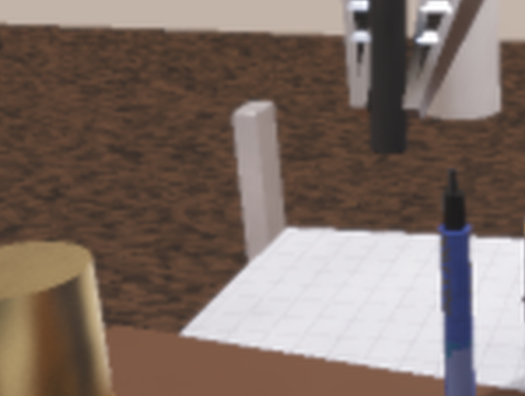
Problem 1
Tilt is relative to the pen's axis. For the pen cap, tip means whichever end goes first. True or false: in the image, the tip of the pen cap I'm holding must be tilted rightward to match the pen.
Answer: True

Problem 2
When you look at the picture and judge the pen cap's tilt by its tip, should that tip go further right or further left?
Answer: The tip should go further right.

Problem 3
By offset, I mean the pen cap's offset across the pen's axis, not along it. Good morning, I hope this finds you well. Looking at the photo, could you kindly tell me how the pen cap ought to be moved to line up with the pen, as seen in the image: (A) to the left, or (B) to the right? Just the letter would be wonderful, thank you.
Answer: B

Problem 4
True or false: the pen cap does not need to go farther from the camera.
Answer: True
